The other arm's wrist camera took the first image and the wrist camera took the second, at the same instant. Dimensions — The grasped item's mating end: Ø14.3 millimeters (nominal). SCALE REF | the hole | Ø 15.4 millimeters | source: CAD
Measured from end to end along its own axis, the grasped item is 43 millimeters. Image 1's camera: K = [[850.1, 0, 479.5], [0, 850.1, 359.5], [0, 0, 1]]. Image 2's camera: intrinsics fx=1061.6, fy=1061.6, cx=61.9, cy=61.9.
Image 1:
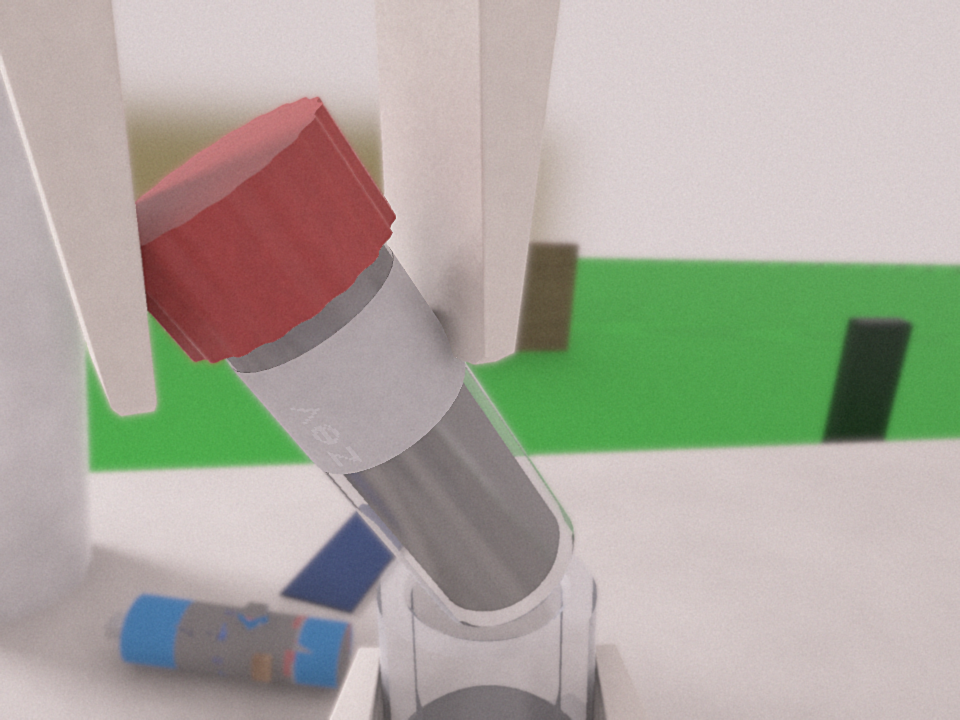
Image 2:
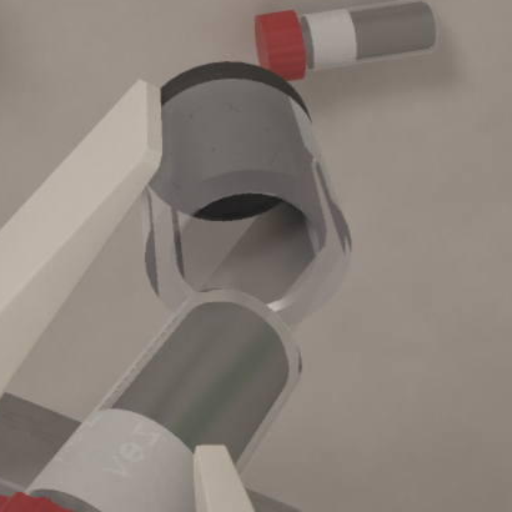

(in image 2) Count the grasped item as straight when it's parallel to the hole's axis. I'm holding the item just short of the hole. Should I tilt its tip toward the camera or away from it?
Toward the camera.
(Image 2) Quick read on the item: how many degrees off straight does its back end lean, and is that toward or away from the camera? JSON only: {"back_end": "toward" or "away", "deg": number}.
{"back_end": "toward", "deg": 8}
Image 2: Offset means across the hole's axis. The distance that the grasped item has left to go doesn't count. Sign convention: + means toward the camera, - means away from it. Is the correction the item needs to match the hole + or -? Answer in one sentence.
The correction is +.
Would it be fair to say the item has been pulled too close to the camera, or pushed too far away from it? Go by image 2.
pushed
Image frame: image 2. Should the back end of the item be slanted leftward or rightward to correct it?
It should be slanted rightward.
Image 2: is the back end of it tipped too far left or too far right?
left
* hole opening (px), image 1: (486, 586)
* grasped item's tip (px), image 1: (508, 564)
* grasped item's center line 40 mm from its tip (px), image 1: (237, 209)
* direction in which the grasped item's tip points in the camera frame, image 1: [0.48, 0.72, 0.50]
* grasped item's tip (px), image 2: (241, 341)
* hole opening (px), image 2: (247, 256)
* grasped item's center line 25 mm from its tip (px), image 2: (121, 506)
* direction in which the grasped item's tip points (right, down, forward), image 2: [0.54, -0.38, 0.75]
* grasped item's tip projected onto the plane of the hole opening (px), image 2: (234, 301)
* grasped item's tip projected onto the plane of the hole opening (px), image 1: (508, 623)
